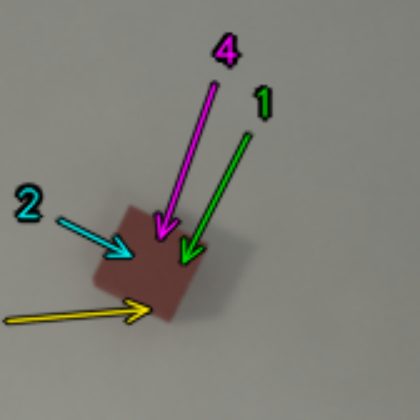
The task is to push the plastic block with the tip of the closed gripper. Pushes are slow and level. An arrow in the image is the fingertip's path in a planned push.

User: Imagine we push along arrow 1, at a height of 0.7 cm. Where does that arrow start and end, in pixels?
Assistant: From [248, 135] to [183, 261]

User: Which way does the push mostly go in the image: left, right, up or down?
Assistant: down

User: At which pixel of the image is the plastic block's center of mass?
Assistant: [150, 265]

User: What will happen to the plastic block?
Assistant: It slides, and turns clockwise by about 35° (seen from above).
